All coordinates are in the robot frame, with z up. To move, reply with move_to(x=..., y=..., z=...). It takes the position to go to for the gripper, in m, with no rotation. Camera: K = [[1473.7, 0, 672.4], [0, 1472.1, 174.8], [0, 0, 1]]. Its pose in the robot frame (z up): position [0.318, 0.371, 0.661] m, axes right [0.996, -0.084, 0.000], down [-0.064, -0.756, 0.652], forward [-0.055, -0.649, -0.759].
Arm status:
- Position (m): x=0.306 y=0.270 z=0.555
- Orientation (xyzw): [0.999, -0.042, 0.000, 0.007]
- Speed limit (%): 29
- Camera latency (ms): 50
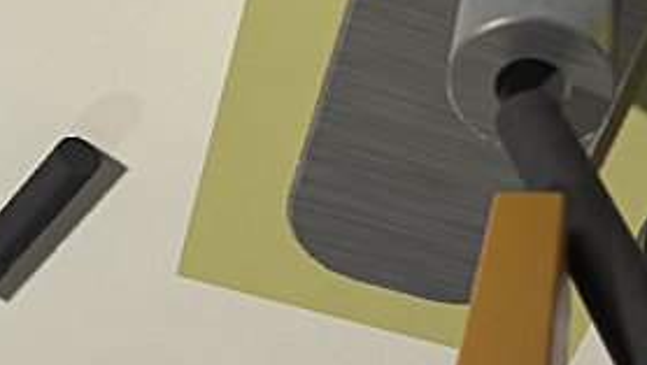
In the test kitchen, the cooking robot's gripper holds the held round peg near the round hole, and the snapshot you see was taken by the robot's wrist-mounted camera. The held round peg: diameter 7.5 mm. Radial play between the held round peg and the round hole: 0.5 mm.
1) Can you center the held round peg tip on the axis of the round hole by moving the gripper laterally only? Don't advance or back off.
move_to(x=0.306, y=0.270, z=0.555)
